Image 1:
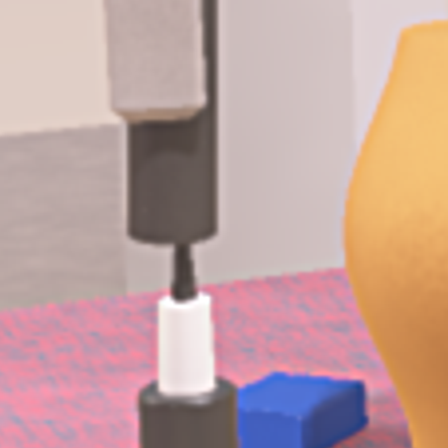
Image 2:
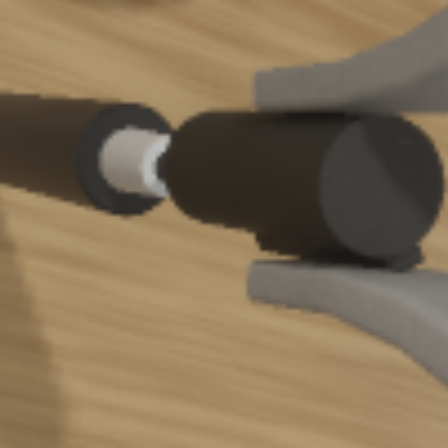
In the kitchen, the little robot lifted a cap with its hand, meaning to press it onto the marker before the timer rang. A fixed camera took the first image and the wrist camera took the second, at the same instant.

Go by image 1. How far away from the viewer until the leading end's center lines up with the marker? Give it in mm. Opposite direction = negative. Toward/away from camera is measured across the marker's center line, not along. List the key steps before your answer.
Image 1: leading end at (172, 235), marker at (182, 241)
Image 2: leading end at (215, 167), marker at (199, 172)
Let g be the gap along the axis, d the offset away from image 1's camera, and s the offset to the right in image 1
s ≈ -1.4 mm
In image 1 it looks 1.0 mm out along the axis: 0.98 g + 0.21 d = 1.0
In image 2 it looks -0.9 mm across the axis (down is positive): 0.97 d + 0.22 s = -0.9
Solving: g = 1.2 mm, d = -0.6 mm
Final answer: 0.6
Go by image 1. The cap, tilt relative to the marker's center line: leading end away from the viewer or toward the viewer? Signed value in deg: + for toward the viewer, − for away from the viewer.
-2
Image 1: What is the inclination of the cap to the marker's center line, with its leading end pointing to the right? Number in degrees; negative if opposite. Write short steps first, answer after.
Leading end at (172, 235)
10 mm back along its center line: (172, 168)
If it were straight, that would be at (169, 167)
The difference has a component of 2.6 px to the right
At about 6.88 px/mm, that's 2.6 / 6.88 = 0.4 mm
Its rear end leans asin(0.4 / 10) = 2° that way, so its leading end points to the left
Final answer: -2
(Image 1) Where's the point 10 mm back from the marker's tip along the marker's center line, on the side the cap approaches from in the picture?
(180, 174)
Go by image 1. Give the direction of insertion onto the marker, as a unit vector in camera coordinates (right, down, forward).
[0.02, 1.00, 0.05]
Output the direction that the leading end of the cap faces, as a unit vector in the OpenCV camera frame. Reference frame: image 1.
[-0.02, 1.00, 0.08]
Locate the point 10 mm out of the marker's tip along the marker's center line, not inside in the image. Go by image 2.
(237, 179)
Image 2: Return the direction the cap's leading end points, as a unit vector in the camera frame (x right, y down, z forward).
[-0.33, -0.13, 0.93]
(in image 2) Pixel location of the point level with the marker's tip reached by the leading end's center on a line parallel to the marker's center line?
(210, 166)
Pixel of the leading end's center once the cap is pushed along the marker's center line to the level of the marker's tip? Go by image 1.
(172, 243)
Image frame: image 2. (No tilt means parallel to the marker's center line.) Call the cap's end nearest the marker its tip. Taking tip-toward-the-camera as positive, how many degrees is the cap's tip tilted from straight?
-3 degrees
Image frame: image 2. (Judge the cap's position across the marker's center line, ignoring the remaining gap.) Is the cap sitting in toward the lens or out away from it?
out
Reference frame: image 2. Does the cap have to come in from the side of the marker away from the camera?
Yes
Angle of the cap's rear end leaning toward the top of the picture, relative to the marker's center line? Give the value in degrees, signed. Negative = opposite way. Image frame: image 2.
1
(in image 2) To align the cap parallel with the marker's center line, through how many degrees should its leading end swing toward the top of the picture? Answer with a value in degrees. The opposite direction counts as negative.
1
